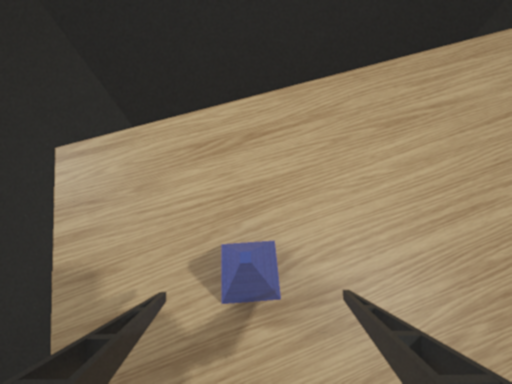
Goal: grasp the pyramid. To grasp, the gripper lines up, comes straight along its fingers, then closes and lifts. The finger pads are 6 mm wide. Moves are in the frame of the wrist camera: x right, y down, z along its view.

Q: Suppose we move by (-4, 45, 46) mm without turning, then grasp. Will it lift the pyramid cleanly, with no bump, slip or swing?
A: No.
